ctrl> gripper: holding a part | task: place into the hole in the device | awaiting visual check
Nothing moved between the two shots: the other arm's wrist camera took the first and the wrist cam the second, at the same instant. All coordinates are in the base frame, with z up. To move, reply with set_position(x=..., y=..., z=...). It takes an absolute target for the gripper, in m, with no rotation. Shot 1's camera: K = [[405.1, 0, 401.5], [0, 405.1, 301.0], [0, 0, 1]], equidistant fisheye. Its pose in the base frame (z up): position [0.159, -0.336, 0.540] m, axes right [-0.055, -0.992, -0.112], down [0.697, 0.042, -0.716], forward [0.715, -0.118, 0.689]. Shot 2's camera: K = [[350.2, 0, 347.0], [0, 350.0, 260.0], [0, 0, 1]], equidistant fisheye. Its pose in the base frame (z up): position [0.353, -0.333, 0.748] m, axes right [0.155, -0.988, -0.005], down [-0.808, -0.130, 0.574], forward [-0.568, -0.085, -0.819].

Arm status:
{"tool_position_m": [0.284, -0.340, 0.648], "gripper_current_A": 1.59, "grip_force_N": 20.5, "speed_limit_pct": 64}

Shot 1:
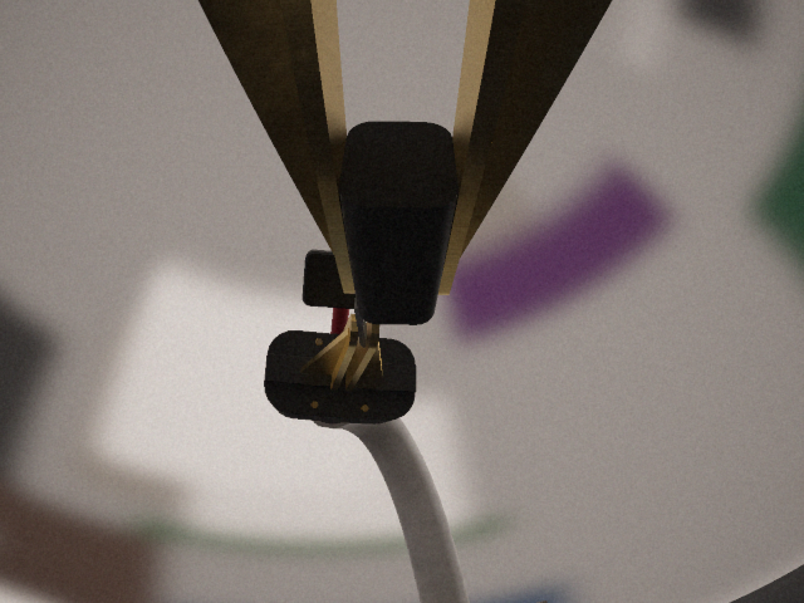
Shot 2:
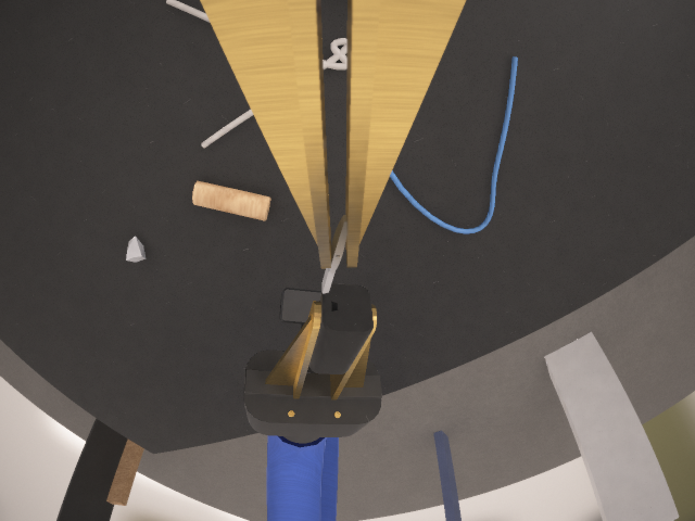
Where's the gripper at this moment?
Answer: [0.284, -0.340, 0.648]

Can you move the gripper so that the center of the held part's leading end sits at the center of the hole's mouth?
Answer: set_position(x=0.265, y=-0.346, z=0.637)

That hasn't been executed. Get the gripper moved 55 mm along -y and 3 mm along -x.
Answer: set_position(x=0.281, y=-0.395, z=0.648)
